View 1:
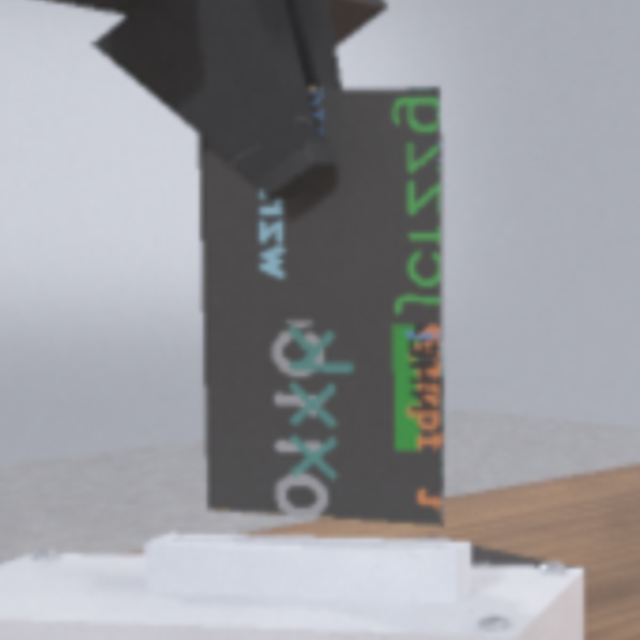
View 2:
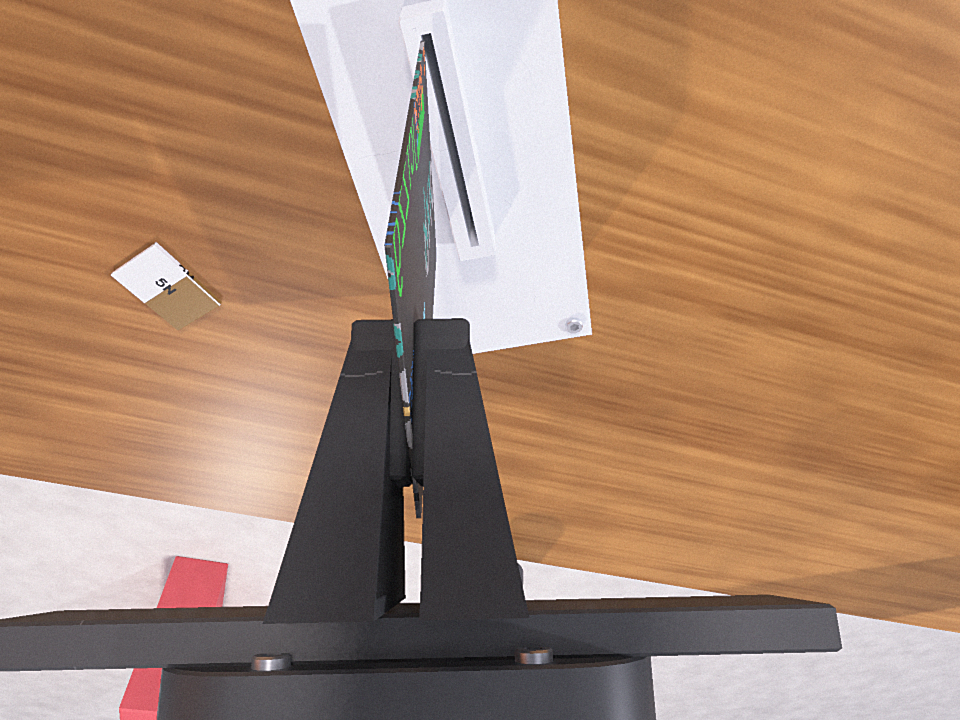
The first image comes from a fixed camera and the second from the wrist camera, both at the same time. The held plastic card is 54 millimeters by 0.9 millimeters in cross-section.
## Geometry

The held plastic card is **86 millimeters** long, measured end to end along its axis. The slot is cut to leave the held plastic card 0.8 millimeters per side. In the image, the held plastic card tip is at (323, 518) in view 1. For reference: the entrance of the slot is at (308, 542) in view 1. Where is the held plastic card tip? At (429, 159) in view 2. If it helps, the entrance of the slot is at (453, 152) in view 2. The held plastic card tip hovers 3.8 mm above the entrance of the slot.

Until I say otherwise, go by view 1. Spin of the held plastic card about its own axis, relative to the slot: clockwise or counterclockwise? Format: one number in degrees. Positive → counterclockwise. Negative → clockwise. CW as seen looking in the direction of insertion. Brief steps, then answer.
Across its tip, its midline runs from (214, 510) to (437, 526)
Matched to the slot, that would run from (202, 514) to (446, 522)
So it's rolled about 11° clockwise
Final answer: -11
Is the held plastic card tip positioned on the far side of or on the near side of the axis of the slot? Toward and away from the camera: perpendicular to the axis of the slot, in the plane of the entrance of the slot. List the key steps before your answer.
View 1: tip at (323, 518), slot at (308, 542)
View 2: tip at (429, 159), slot at (453, 152)
Let g be the gap along the axis, d the offset away from view 1's camera, and s the offset to the right in view 1
s ≈ 3.0 mm
In view 1 it looks 4.7 mm out along the axis: 0.98 g + 0.18 d = 4.7
In view 2 it looks -5.8 mm across the axis (right is positive): -0.82 d - 0.57 s = -5.8
Solving: g = 3.9 mm, d = 5.0 mm
Final answer: far side
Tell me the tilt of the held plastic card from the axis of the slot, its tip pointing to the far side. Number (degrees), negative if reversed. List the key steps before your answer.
If it were straight, the held plastic card would be seen about 80° from end-on
It's seen about 80° from end-on
Its rear end leans 80 - 80 = 0°
Final answer: 0
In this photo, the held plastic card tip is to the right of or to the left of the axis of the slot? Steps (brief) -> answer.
Tip at (323, 518), slot at (308, 542)
Gap along the axis ≈ 3.8 mm
Pushed straight in, it lands at (324, 537)
Its miss has a component of 15.2 px right
Scale that way ≈ 5.12 px/mm
Offset = 15.2 / 5.12 = 3.0 mm
Final answer: right
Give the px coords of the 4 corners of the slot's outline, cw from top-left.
(173, 539), (178, 537), (445, 544), (442, 547)
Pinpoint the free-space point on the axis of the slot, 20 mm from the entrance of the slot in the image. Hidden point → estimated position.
(306, 443)
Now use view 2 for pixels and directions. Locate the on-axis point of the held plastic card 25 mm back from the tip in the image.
(424, 207)
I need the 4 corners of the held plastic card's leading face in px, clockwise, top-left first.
(420, 47), (425, 47), (436, 249), (433, 249)
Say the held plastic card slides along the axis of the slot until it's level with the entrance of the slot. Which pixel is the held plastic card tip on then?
(430, 152)
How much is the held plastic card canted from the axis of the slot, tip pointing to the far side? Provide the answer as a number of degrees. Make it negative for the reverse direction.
0
